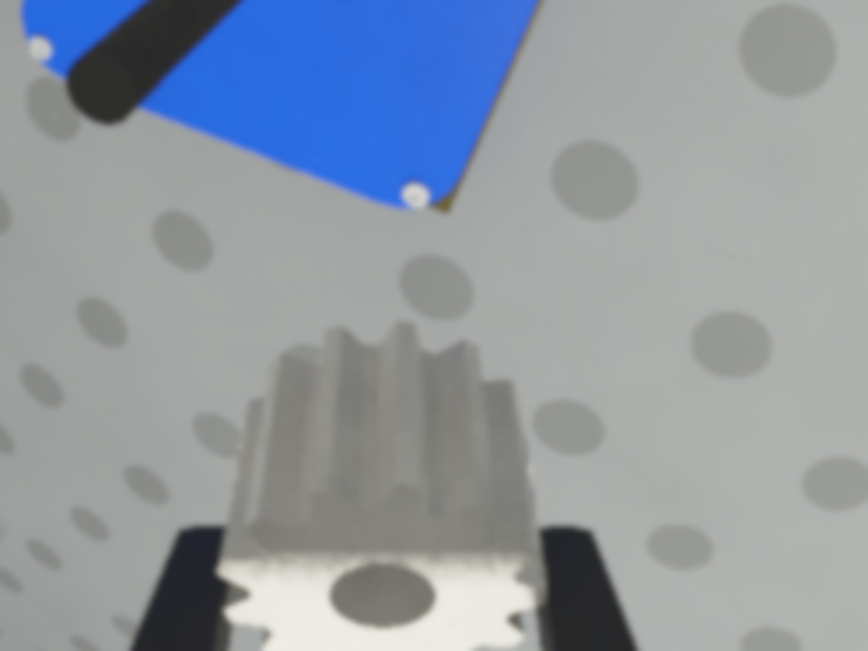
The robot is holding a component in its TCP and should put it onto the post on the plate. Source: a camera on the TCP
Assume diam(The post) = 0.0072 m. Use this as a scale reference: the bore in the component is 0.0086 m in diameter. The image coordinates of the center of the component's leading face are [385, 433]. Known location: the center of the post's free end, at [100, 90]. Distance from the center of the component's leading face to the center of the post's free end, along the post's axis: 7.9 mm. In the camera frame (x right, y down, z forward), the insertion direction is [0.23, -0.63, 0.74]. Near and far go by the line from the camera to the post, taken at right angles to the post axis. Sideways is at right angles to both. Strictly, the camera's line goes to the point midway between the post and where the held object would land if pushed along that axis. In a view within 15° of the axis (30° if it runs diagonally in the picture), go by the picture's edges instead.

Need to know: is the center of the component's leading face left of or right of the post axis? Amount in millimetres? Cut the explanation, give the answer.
Right, 38.3 mm
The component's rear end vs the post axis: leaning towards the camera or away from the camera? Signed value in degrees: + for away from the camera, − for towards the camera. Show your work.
Leading end at [385, 433]
10 mm back along its center line: [383, 512]
If it were straight, that would be at [357, 515]
The difference has a component of 13.0 px towards the camera
At about 7.59 px/mm, that's 13.0 / 7.59 = 1.7 mm
Its rear end leans asin(1.7 / 10) = 10° that way, so its leading end points away from the camera
So: -10
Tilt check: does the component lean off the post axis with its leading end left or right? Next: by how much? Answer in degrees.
Left, 9 degrees
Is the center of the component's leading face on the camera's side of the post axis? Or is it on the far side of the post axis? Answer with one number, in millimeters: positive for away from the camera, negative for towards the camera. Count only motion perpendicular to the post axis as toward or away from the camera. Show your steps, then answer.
Leading end at [385, 433], post at [100, 90]
Gap along the axis ≈ 7.9 mm
Pushed straight on, it lands at [404, 376]
Its miss has a component of 88.6 px away from the camera
Scale that way ≈ 8.22 px/mm
Offset = 88.6 / 8.22 = 10.8 mm
So: 10.8
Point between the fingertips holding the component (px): [385, 543]
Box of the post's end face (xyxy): [65, 53, 135, 125]
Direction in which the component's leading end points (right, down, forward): [0.00, -0.59, 0.80]
